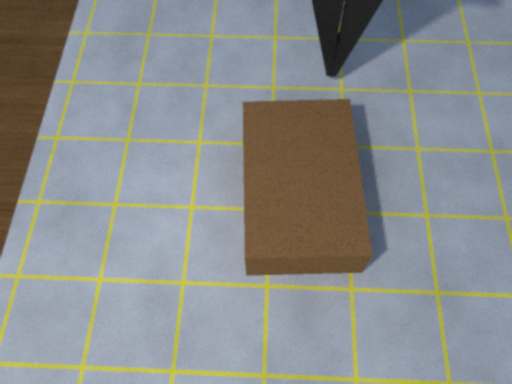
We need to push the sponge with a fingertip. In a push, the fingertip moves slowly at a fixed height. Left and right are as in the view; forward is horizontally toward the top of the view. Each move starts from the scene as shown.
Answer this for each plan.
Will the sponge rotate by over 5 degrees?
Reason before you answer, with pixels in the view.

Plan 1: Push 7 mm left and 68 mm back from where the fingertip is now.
Center of mass: (300, 183)
Path: (331, 71) to (326, 164)
Looking along the push, its line passes 14 mm left of the center of mass.
Pushing on the left turns it clockwise.
Answer: Yes

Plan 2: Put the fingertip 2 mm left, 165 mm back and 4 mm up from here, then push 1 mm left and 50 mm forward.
Center of mass: (300, 183)
Path: (353, 339) to (342, 238)
Looking along the push, its line passes 19 mm right of the center of mass.
Pushing on the right turns it counterclockwise.
Answer: Yes

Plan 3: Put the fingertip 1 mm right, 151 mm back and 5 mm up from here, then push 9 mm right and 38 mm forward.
Center of mass: (300, 183)
Path: (357, 308) to (368, 234)
Looking along the push, its line passes 40 mm right of the center of mass.
Pushing on the right turns it counterclockwise.
Answer: Yes

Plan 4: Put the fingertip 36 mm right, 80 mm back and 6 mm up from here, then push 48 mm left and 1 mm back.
Center of mass: (300, 183)
Path: (408, 177) to (320, 179)
Looking along the push, its line passes 2 mm right of the center of mass.
That leaves almost no lever to turn it.
Answer: No

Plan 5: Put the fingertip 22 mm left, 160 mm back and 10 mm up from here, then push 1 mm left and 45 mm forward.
Center of mass: (300, 183)
Path: (311, 326) to (304, 235)
The line of the push goes through the center of mass.
That leaves almost no lever to turn it.
Answer: No

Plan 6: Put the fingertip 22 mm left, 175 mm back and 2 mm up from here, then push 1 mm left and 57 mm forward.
Center of mass: (300, 183)
Path: (310, 362) to (302, 245)
Looking along the push, its line passes 1 mm left of the center of mass.
That leaves almost no lever to turn it.
Answer: No
